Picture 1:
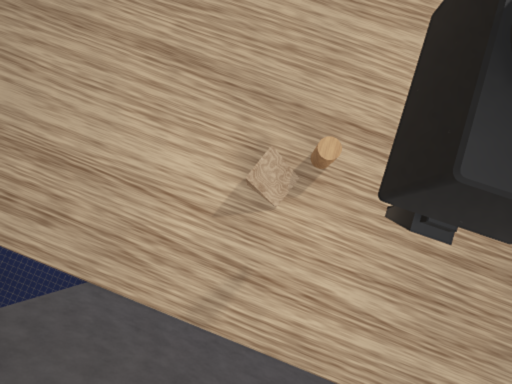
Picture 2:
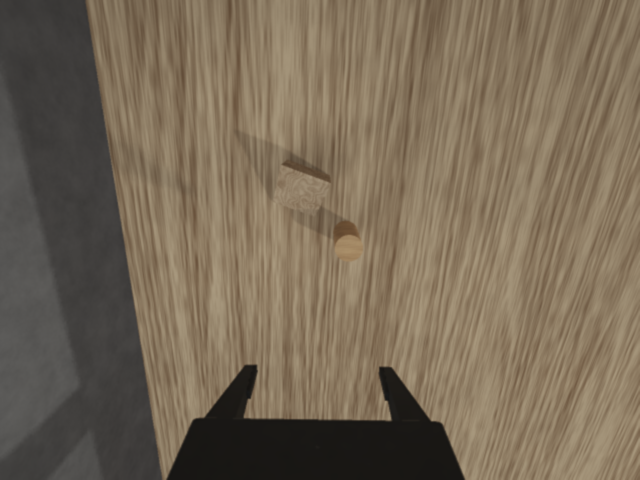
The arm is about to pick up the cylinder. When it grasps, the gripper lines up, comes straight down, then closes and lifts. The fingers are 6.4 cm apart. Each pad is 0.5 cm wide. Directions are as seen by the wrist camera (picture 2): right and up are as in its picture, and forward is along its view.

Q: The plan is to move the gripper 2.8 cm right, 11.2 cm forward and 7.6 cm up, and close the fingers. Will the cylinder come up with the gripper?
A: Yes.

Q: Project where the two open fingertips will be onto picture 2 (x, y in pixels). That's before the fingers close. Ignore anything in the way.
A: [314, 230] and [387, 232]

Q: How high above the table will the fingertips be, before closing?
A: 0.9 cm
